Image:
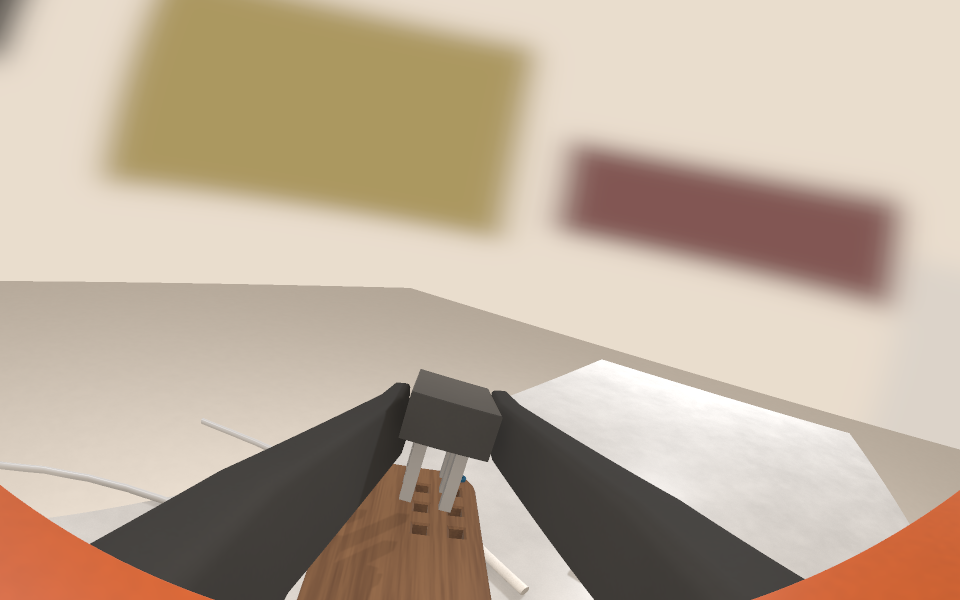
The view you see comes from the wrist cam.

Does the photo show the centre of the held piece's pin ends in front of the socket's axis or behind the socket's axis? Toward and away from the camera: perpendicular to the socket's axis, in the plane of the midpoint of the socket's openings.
In front
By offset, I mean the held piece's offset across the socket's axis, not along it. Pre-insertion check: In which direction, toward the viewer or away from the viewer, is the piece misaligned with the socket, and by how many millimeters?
Toward the viewer, 5.5 mm
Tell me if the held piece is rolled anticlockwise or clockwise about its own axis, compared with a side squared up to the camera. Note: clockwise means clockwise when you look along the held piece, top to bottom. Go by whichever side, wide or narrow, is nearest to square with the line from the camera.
Anticlockwise
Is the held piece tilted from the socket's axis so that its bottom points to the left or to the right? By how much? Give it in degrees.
6.7° left
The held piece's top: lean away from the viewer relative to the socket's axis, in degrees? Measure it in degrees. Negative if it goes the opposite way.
+9.4
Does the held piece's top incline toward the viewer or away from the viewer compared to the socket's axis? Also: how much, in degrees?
9.4° away
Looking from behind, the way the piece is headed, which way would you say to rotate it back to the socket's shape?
Counterclockwise.
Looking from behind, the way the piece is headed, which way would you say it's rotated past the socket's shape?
Clockwise.
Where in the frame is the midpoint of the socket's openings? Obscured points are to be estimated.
(438, 508)
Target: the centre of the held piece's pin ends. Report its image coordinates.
(426, 486)
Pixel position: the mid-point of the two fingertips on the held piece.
(449, 415)
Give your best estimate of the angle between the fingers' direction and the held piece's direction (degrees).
90.5
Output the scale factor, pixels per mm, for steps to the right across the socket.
2.9
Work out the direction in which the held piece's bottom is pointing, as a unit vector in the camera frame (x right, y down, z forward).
[-0.29, 0.96, -0.04]
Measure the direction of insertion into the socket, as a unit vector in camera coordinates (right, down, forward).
[-0.19, 0.97, 0.13]
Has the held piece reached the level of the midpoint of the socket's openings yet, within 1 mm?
No
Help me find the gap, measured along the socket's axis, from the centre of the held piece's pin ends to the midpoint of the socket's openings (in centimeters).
1.26
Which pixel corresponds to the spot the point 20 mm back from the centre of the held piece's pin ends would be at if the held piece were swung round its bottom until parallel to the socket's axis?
(435, 433)
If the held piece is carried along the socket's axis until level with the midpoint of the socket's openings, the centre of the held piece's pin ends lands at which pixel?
(421, 515)
